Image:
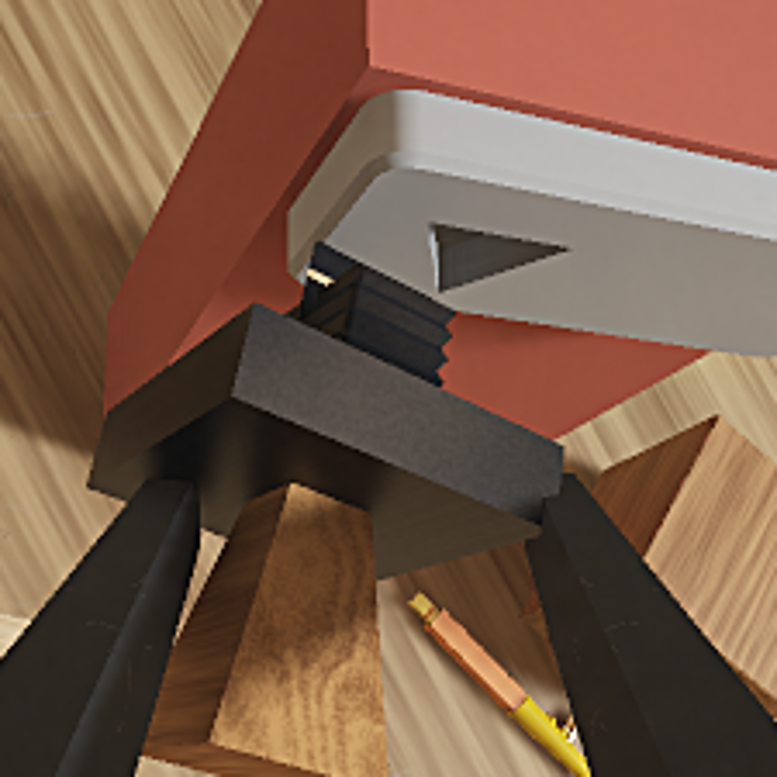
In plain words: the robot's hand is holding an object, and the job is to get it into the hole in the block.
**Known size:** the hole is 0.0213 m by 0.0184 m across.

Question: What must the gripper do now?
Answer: Tilt the object's tail end 11 deg right and 6 deg away from the camera, pivoting on its tip. Twist it 10 deg counterclockwise, as seen from its tail end. Move the object 1.61 cm right and 0.77 cm away from the camera. Then guide it straight in.
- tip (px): (354, 283)
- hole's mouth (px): (479, 256)
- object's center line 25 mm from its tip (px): (316, 465)
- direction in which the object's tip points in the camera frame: [0.18, -0.92, 0.35]
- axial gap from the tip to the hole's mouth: 0.68 cm
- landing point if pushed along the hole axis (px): (353, 234)
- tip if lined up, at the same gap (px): (481, 303)
